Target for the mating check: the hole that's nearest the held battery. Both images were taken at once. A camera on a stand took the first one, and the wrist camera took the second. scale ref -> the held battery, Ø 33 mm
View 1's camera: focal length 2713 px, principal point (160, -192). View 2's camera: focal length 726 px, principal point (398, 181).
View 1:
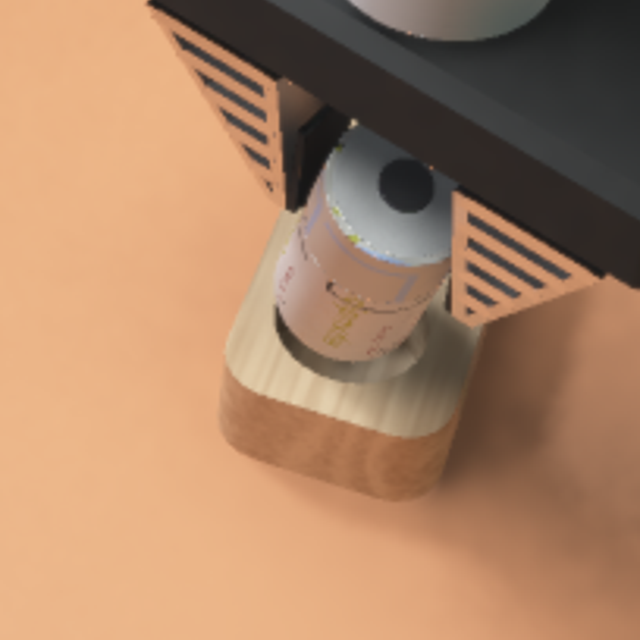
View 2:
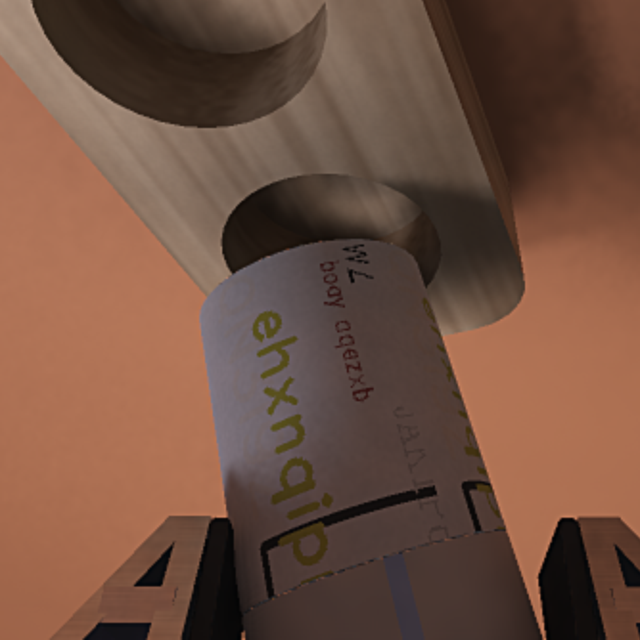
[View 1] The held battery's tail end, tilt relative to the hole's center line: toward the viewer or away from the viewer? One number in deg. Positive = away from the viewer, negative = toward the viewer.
-20
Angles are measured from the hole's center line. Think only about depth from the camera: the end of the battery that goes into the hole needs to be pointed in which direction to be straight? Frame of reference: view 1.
Toward the camera
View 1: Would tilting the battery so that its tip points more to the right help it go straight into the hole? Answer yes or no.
yes
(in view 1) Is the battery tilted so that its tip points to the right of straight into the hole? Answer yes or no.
no
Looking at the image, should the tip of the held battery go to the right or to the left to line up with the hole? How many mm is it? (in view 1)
Right, 2 mm
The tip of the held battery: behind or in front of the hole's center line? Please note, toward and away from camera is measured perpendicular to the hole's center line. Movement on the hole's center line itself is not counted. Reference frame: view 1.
Behind
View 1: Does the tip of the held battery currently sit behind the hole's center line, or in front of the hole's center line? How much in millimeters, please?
Behind, 1 mm
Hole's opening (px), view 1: (351, 321)
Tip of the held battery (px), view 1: (347, 289)
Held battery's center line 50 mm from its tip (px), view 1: (394, 207)
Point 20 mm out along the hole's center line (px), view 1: (361, 261)
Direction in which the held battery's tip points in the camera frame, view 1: [-0.13, 0.49, 0.86]
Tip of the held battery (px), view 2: (312, 296)
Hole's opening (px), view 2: (332, 254)
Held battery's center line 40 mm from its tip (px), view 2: (382, 590)
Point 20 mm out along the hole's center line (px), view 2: (322, 362)
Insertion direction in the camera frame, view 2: [0.00, -0.68, 0.74]
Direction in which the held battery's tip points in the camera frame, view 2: [-0.27, -0.80, 0.53]
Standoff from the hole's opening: 9 mm
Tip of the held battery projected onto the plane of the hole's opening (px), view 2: (317, 253)
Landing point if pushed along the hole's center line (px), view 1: (343, 314)
